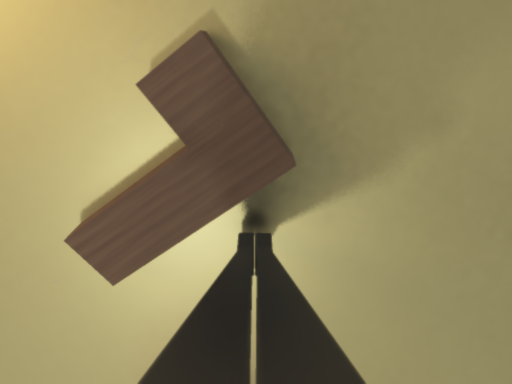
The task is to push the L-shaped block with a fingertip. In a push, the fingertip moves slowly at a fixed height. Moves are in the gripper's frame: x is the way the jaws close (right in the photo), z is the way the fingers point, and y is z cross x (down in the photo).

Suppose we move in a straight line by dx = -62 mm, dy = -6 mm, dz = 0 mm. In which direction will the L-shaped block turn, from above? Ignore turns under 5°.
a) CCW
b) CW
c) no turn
b

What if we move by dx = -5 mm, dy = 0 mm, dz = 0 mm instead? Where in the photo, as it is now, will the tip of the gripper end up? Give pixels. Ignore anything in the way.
[243, 239]
